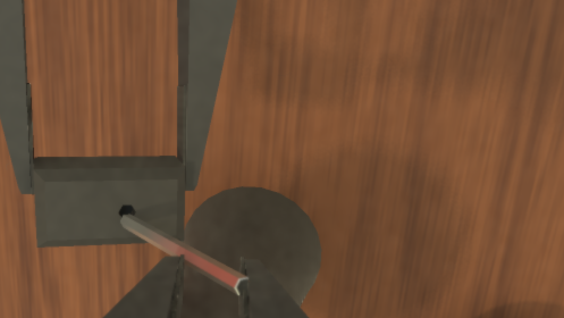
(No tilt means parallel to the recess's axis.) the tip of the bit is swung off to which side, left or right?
left
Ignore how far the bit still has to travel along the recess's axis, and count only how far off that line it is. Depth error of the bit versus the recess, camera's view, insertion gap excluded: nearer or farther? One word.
farther
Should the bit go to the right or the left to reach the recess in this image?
The right
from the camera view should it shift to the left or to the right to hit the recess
to the right
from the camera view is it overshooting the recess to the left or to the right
to the left
